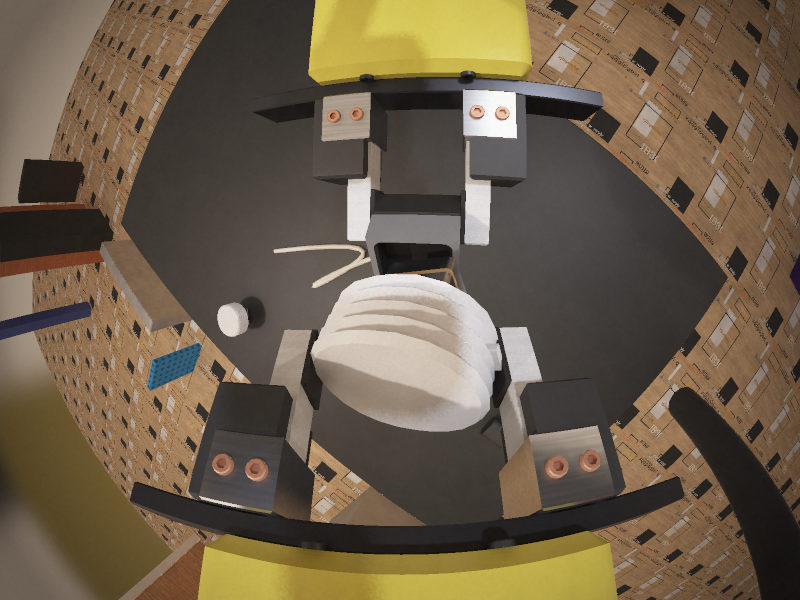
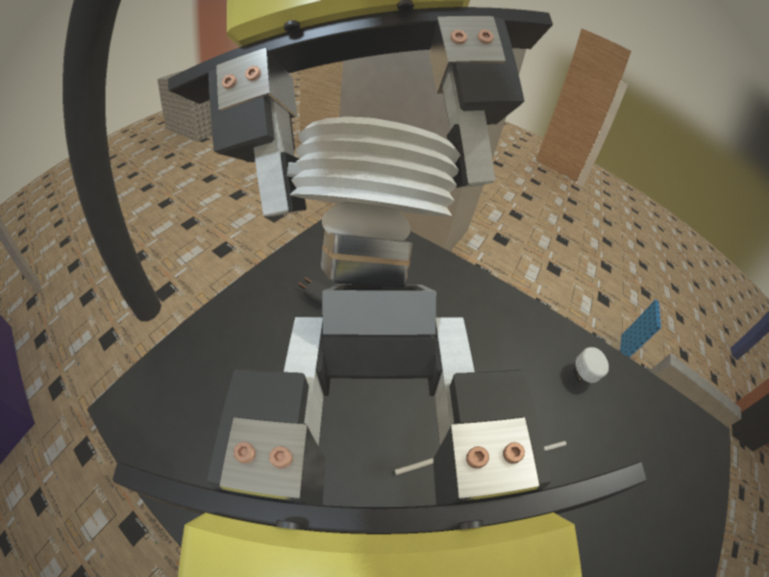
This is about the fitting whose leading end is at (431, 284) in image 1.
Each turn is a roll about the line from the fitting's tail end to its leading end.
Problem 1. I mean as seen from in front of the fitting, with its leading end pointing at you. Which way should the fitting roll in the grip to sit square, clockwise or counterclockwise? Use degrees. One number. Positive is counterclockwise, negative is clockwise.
21
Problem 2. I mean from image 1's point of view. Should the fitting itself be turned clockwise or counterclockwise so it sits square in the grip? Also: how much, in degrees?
21 degrees clockwise
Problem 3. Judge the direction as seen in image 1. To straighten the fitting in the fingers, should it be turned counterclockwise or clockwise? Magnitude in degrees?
21 degrees clockwise
